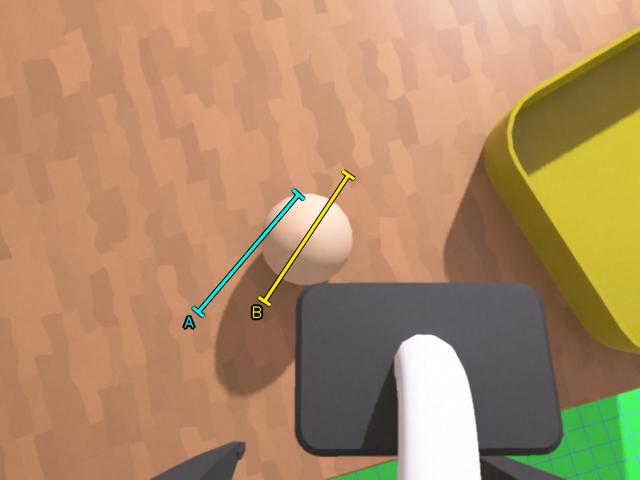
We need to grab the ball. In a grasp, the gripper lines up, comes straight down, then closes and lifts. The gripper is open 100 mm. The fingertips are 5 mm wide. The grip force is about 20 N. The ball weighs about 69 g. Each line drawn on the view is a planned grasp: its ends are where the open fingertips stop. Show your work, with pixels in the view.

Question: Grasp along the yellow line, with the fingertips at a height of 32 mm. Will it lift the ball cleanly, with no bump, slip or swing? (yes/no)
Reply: Open fingertips: (264, 301) and (348, 175)
Way in: clear.
The fingers overlap it by 29 mm from their tips.
Width at the pads: 59 mm
Once gripped, the pads press on it about 10° from head-on.
Weight: about 69 g
Center of mass: (306, 239), 0 mm horizontally from the middle of where it's gripped
The pads can hold that.
Answer: yes
